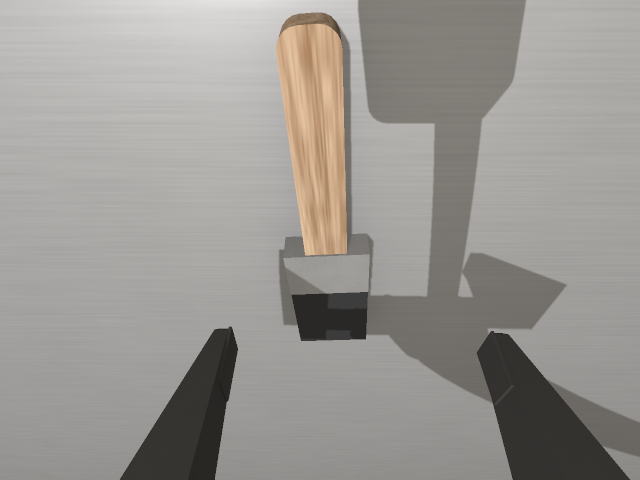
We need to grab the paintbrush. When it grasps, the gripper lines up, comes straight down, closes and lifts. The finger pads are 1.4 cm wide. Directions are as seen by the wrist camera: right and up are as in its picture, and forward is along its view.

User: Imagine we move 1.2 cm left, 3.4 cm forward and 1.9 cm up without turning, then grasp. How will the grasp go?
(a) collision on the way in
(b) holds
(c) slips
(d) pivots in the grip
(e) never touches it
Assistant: e

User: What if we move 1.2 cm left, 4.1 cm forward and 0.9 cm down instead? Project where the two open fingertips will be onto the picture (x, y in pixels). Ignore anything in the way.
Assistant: [231, 332] and [415, 335]

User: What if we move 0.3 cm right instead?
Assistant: [243, 337] and [490, 341]

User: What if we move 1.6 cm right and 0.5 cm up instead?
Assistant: [283, 323] and [531, 327]

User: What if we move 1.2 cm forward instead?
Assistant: [243, 328] and [468, 332]
